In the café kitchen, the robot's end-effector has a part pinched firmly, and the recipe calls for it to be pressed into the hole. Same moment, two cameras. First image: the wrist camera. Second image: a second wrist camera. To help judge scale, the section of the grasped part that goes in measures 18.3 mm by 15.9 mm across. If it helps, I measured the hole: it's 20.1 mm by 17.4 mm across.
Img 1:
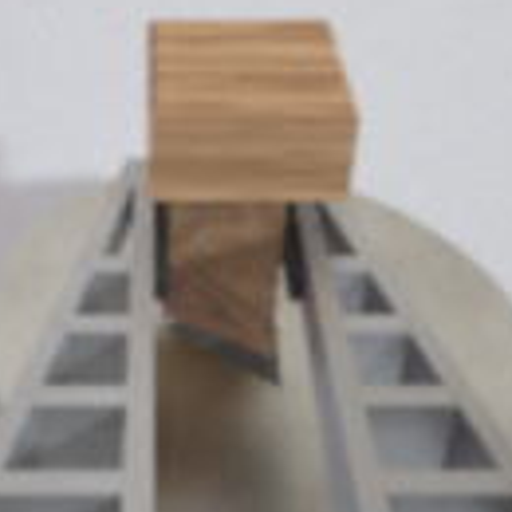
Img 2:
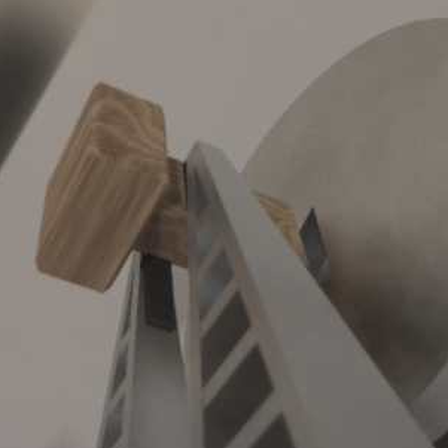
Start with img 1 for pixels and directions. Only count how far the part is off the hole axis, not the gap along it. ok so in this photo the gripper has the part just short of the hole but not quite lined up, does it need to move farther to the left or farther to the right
farther to the right
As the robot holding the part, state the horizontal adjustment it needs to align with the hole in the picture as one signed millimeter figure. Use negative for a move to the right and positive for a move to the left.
-2 mm
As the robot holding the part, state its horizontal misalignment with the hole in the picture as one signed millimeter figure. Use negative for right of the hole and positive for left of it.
+2 mm
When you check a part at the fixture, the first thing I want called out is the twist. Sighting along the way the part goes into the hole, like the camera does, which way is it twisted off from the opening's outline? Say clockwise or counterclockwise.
counterclockwise
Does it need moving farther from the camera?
No.
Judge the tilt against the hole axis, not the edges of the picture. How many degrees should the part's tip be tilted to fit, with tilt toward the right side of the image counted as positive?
-7°
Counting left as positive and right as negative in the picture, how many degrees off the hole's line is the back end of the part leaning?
7°
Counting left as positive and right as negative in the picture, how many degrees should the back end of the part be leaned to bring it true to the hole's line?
-7°
